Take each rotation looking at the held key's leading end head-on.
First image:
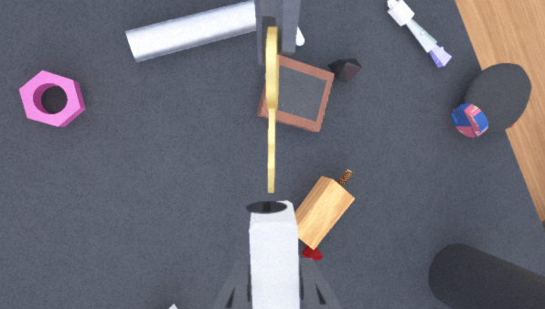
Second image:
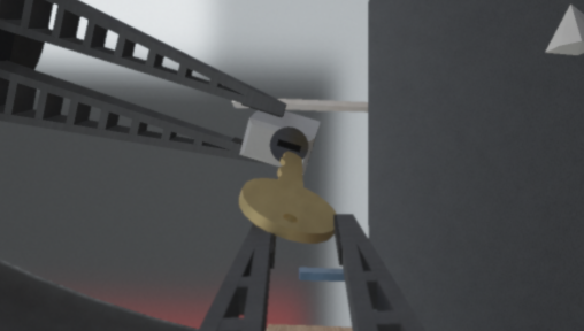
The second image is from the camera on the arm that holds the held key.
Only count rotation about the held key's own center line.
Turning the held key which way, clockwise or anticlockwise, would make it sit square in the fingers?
clockwise
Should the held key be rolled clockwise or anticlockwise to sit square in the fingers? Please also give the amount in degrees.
21.5° clockwise
